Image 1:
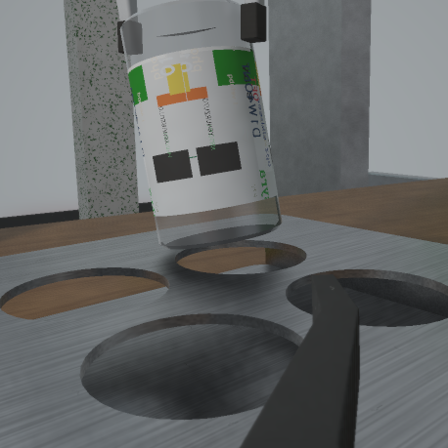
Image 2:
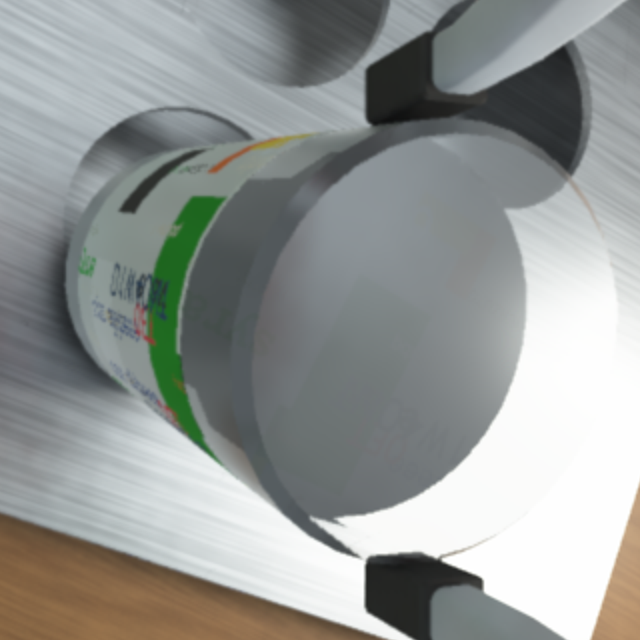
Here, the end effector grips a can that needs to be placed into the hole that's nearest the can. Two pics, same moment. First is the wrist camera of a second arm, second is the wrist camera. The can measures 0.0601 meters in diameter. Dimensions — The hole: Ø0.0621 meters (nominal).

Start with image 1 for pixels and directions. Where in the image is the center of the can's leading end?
[221, 235]
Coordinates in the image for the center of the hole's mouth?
[241, 255]
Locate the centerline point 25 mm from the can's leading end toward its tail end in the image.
[212, 185]
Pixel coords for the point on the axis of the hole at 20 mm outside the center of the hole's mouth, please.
[240, 213]
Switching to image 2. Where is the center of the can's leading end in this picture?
[187, 277]
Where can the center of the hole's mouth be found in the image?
[186, 232]
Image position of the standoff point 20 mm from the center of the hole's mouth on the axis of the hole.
[215, 221]
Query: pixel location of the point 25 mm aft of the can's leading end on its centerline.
[225, 288]
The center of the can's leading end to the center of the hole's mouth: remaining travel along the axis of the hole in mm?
8 mm
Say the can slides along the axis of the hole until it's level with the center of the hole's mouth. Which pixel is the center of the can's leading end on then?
[177, 279]
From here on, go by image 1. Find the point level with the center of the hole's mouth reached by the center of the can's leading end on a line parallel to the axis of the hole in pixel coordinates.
[222, 251]
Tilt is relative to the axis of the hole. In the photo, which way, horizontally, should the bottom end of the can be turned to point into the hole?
Left
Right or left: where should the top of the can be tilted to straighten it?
right
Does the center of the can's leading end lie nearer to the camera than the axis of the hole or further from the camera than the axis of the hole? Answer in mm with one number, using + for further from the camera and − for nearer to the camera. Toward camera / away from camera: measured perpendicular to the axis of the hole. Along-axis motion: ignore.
8
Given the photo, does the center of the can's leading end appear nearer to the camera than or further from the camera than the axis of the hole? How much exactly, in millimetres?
8 mm further
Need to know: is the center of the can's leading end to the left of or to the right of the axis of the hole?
left
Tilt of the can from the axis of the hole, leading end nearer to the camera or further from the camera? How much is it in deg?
4.8° nearer
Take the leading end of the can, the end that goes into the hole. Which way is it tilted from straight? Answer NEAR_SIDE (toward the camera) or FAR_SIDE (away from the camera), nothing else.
NEAR_SIDE
